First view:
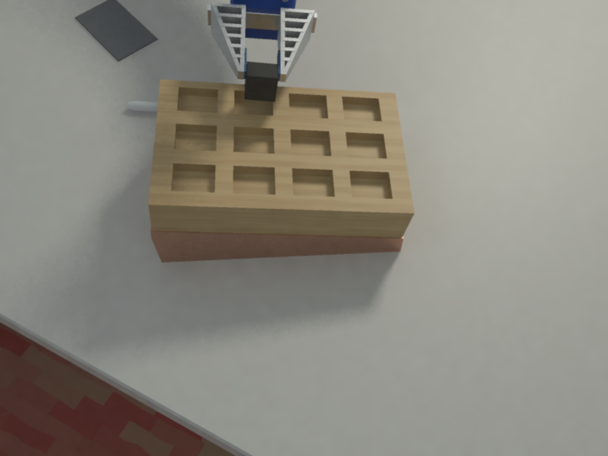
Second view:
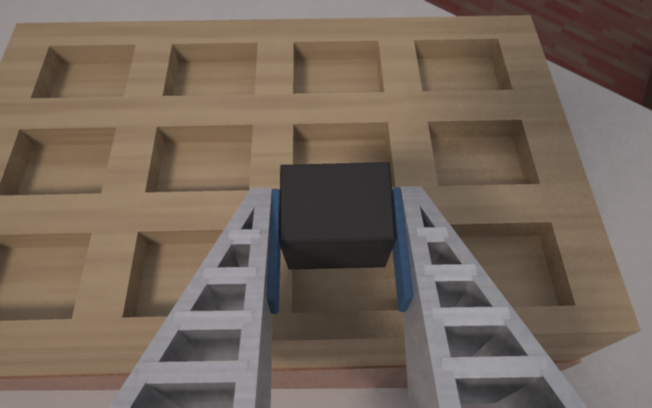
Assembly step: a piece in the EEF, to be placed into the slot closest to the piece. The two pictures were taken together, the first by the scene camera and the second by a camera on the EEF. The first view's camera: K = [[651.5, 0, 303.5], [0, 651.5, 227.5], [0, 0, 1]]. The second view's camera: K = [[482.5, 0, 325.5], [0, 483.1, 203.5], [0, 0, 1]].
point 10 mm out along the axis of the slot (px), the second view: (350, 252)
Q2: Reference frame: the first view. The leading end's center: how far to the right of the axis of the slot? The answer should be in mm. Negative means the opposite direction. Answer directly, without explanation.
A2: 4
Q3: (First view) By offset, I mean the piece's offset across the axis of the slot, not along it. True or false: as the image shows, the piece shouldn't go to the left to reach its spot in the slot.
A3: False
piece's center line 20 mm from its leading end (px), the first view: (262, 73)
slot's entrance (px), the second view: (348, 267)
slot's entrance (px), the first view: (253, 102)
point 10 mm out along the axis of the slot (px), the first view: (254, 94)
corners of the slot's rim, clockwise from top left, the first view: (234, 90), (272, 92), (273, 115), (234, 113)
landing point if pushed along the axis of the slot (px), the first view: (258, 106)
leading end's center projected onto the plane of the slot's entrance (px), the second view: (334, 257)
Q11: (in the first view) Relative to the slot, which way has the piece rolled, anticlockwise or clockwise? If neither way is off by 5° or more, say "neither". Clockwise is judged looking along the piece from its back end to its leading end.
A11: neither
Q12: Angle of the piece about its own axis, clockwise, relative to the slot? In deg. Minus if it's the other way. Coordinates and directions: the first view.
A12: 0.6
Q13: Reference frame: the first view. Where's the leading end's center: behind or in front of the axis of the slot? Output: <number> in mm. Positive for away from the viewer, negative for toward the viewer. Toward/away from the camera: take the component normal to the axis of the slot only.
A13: -3
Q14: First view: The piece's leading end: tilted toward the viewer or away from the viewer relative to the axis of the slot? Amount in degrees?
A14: toward, 7.7°
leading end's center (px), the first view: (259, 93)
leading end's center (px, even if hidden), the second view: (335, 235)
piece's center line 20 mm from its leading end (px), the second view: (336, 206)
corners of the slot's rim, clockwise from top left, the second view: (292, 228), (400, 225), (409, 309), (291, 313)
